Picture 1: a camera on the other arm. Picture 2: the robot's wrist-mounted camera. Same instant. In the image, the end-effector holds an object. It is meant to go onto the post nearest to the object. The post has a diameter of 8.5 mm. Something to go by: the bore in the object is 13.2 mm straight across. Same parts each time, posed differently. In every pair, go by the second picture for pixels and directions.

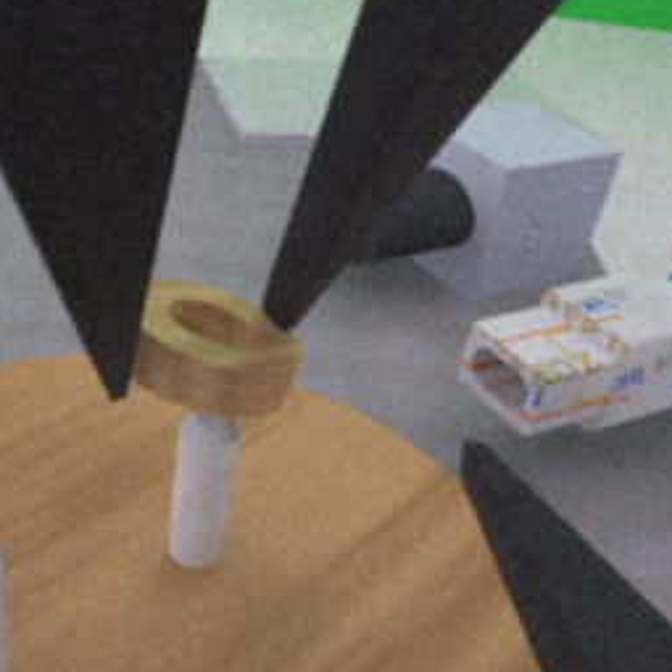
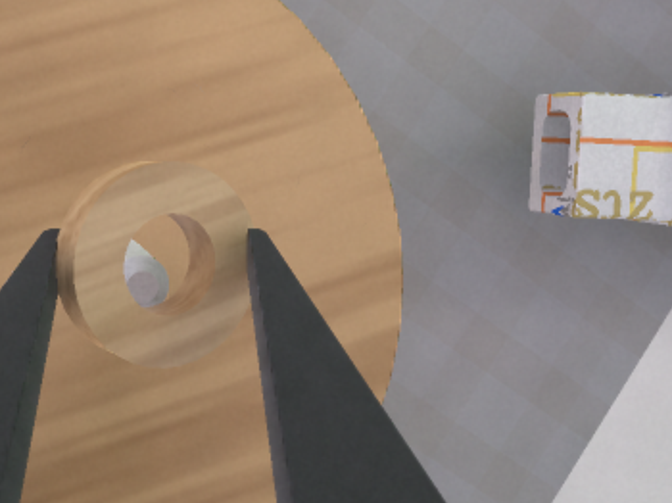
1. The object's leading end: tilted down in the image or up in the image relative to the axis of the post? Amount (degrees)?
Down, 1°

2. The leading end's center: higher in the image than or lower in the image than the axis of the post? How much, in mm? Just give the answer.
Higher, 4.9 mm

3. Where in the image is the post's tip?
x=142, y=287

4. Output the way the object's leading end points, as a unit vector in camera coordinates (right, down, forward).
[-0.45, -0.02, 0.89]

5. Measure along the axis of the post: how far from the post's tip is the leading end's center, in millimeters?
5.6 mm

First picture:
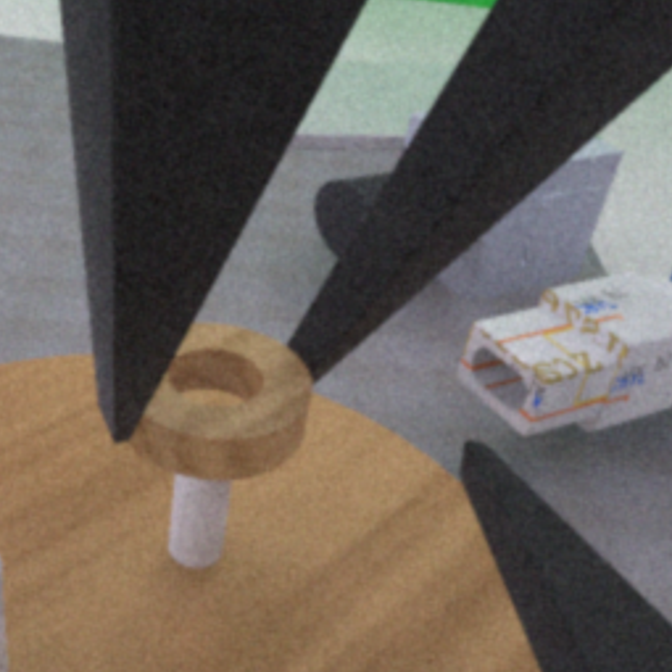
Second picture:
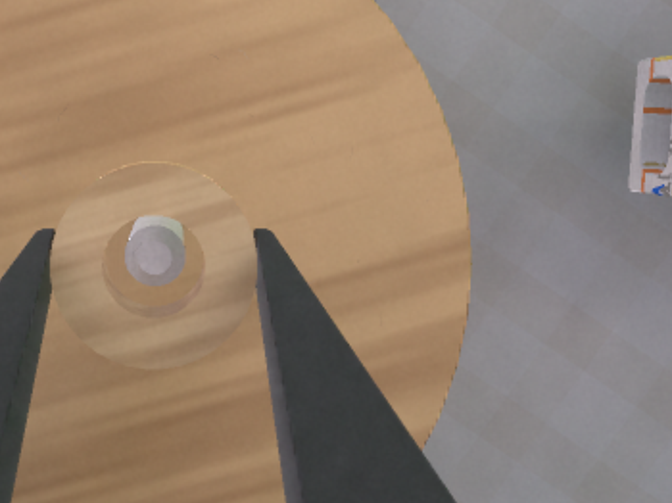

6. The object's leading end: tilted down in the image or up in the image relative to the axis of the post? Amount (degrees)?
0°

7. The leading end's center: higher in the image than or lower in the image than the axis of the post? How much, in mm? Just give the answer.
0.0 mm

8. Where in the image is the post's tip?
x=154, y=258

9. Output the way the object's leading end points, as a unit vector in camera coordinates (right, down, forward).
[0.00, -0.06, 1.00]

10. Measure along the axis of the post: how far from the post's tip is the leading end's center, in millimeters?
0.1 mm

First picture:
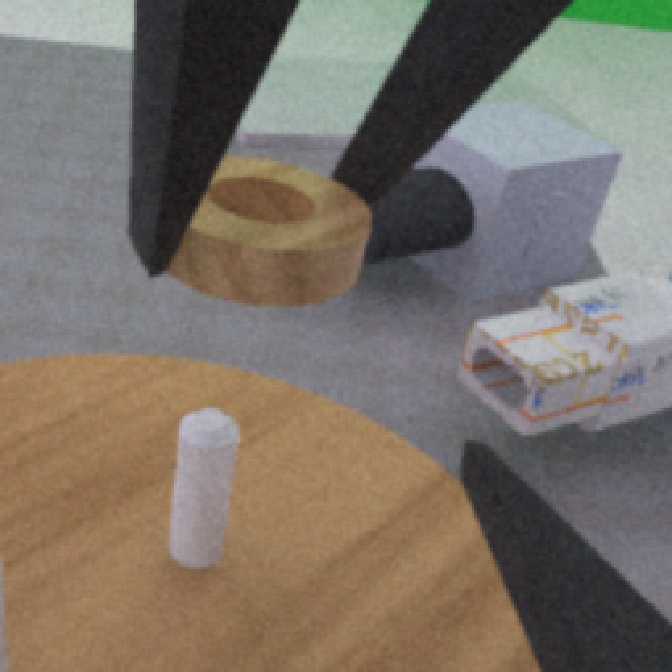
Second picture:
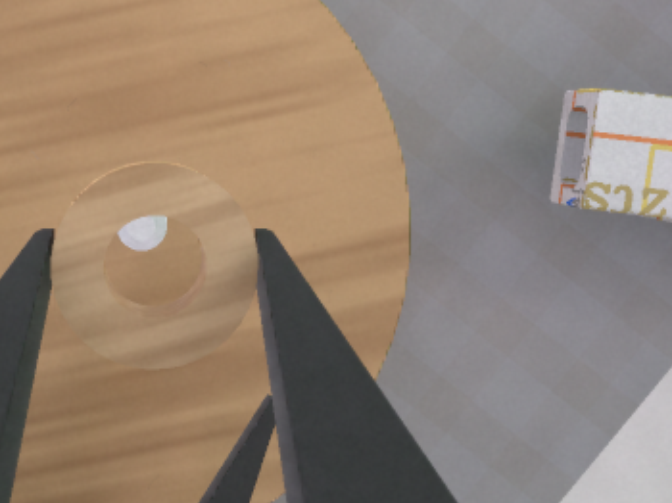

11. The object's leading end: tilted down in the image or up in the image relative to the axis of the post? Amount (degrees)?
0°

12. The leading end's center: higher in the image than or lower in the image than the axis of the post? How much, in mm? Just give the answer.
Lower, 1.2 mm

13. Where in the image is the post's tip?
x=141, y=227

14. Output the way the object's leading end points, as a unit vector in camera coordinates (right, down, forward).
[-0.06, -0.06, 1.00]

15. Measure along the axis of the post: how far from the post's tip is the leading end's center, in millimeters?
26.2 mm

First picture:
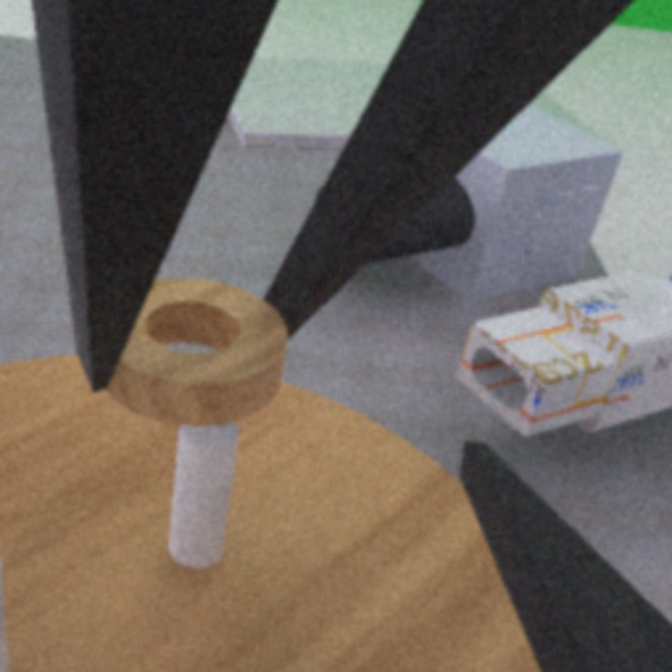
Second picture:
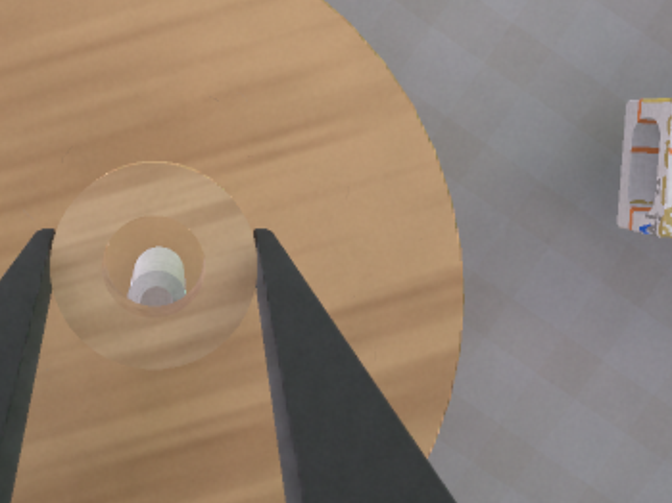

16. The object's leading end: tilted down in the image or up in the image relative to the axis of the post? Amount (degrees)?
0°

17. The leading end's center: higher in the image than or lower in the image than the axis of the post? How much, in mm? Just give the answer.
Higher, 6.9 mm

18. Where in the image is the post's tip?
x=156, y=302

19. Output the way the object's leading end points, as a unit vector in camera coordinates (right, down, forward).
[0.00, -0.06, 1.00]

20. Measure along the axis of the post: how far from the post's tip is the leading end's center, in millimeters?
4.0 mm

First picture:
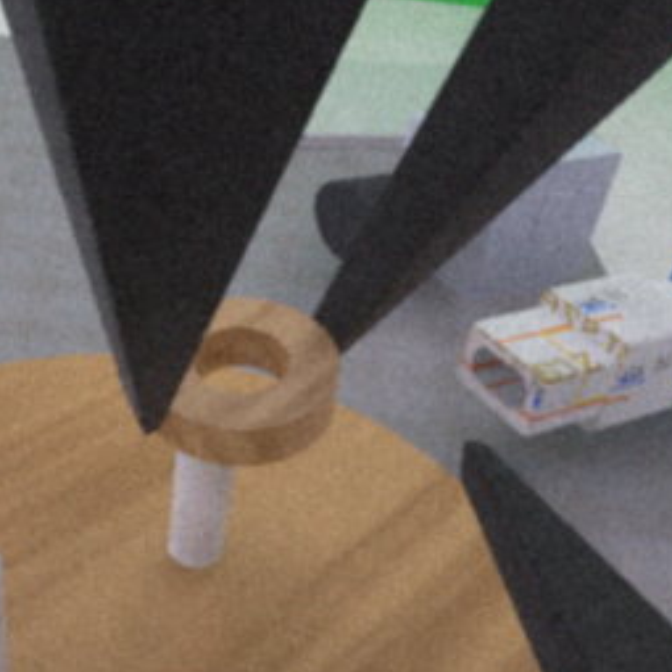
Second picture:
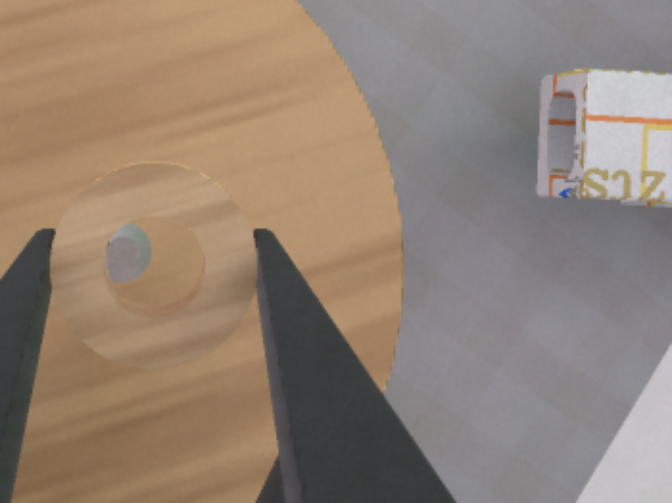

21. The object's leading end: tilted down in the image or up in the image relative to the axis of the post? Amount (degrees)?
Up, 3°

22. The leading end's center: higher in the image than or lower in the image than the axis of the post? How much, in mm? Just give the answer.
Lower, 0.5 mm

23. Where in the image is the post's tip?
x=122, y=253

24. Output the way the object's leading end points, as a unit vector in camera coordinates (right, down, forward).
[0.00, -0.06, 1.00]

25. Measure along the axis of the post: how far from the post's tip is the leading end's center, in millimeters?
2.9 mm
